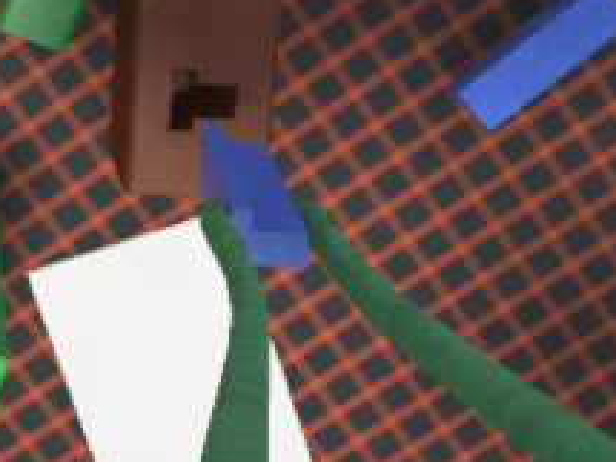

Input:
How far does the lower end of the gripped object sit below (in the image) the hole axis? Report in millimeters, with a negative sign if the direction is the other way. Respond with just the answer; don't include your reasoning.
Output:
+1.6

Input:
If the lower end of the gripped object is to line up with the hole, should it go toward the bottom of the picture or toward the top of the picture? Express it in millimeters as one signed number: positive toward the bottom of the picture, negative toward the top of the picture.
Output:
-1.6

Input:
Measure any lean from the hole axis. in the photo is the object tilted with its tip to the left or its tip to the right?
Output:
right

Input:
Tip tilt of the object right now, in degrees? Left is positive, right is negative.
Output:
-6°
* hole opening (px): (203, 101)
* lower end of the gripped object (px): (232, 155)
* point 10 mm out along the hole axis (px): (215, 119)
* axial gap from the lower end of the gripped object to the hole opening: 23.3 mm
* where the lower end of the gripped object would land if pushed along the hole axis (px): (202, 109)
